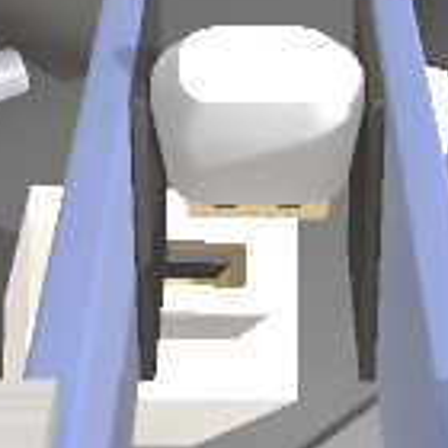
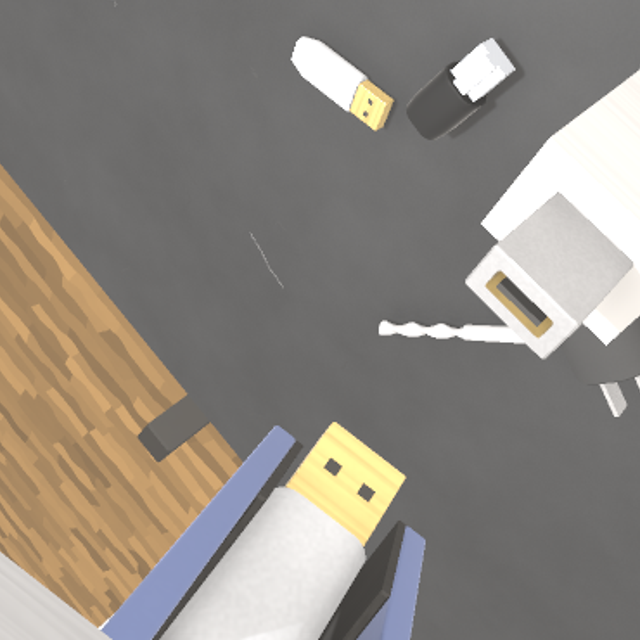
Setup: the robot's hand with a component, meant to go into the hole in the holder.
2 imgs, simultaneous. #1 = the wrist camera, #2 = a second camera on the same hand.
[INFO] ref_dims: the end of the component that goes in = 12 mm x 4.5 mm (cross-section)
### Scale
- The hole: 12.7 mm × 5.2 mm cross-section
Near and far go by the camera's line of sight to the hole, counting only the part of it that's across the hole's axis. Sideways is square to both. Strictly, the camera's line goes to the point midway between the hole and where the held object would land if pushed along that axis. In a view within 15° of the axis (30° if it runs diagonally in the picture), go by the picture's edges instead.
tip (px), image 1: (257, 193)
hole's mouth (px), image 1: (190, 263)
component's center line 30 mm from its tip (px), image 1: (257, 103)
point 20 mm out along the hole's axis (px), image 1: (217, 230)
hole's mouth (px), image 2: (518, 304)
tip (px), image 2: (364, 455)
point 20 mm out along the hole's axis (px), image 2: (453, 367)
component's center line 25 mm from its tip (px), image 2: (258, 613)
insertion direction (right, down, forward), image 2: [0.56, -0.42, 0.72]
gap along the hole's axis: 42.7 mm
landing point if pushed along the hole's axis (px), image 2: (521, 301)
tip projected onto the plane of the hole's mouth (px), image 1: (190, 271)
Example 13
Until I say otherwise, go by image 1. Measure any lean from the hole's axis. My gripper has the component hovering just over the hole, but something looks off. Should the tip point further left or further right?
Further left.
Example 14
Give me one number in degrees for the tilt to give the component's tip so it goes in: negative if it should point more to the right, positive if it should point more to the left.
+10°
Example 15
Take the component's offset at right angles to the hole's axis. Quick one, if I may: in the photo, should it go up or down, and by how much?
Up, 0.9 mm
